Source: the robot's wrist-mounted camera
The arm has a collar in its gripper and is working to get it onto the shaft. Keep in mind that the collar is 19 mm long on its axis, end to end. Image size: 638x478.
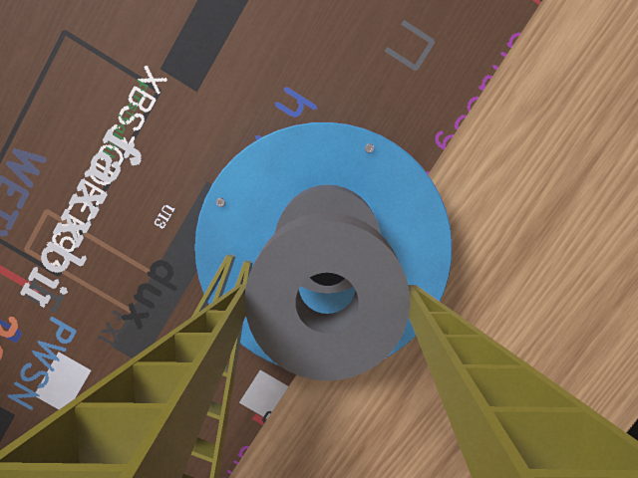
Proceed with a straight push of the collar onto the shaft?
Yes. It's lined up and straight, so push it straight on.
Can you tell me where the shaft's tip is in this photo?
(327, 263)
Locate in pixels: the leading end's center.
(327, 286)
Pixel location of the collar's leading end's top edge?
(327, 212)
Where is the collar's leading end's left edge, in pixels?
(252, 285)
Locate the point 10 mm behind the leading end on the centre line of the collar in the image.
(327, 294)
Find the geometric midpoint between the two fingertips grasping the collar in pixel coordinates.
(327, 297)
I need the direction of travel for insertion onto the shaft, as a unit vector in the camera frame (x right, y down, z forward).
[0.02, -0.18, 0.98]
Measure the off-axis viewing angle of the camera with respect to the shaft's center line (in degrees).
13.2
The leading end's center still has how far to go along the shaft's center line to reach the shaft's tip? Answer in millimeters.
Hard to tell from nearly end-on: roughly 14 to 37 mm. A side view would settle it.
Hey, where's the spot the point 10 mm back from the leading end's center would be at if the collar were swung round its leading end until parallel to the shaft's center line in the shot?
(327, 294)
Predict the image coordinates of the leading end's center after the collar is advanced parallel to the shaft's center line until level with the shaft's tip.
(327, 263)
